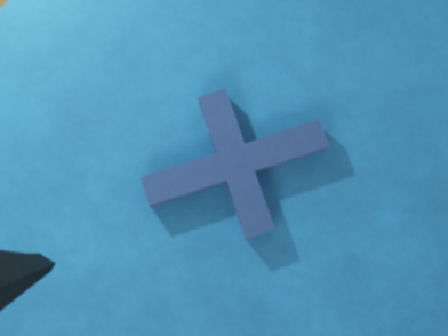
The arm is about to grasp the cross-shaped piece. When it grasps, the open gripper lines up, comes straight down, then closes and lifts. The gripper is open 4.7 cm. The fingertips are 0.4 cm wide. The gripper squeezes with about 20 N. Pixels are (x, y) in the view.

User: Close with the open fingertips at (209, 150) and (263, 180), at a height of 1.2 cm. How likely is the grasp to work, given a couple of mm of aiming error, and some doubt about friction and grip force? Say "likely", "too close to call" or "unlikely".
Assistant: too close to call
